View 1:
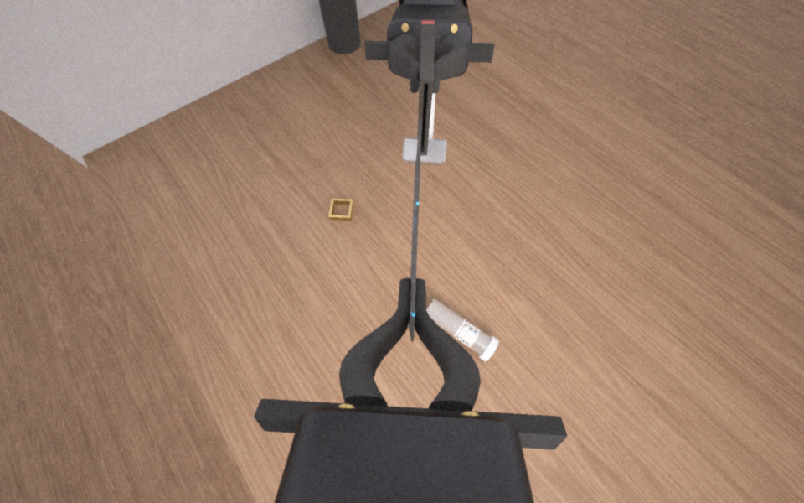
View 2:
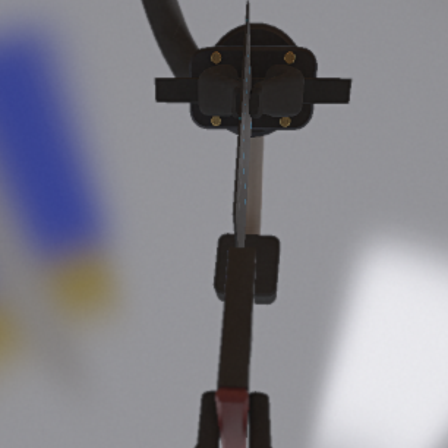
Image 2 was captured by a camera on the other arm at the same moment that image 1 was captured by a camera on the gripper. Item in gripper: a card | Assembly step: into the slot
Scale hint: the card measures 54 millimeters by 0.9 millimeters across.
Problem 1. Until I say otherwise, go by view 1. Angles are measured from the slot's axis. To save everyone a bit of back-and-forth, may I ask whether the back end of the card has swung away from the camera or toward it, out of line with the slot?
Away
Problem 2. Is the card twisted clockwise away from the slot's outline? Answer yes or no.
Yes
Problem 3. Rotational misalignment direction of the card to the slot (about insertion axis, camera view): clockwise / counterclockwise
clockwise
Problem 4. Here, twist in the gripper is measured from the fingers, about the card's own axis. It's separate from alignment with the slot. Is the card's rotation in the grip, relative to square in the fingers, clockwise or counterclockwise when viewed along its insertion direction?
Clockwise
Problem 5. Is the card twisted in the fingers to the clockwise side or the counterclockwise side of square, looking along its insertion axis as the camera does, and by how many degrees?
the clockwise side, 2 degrees
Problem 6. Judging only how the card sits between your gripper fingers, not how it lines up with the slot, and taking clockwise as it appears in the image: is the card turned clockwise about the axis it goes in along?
Yes
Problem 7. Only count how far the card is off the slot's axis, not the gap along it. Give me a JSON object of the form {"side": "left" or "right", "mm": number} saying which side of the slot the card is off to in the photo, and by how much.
{"side": "left", "mm": 2.9}
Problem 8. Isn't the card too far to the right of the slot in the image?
No
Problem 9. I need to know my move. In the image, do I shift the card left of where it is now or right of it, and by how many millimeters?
Right of it, 2.9 mm
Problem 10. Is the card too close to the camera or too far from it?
Too close
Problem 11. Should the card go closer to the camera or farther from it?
Farther
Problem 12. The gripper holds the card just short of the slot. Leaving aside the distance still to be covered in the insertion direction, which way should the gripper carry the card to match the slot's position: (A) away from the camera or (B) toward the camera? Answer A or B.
A
